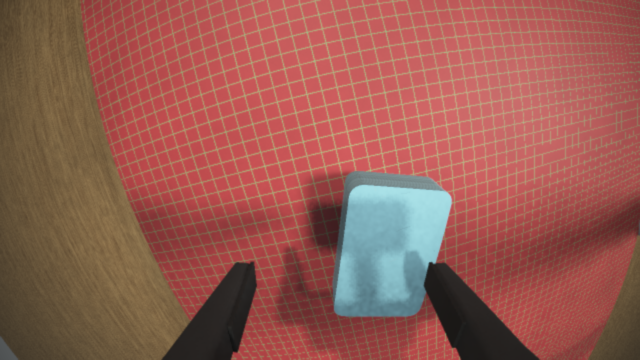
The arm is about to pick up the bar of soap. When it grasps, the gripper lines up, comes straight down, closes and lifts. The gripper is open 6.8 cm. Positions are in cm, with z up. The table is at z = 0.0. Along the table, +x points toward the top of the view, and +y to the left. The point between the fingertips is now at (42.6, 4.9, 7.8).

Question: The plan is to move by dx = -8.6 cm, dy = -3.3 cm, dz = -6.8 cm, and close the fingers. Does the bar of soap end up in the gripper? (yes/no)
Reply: no
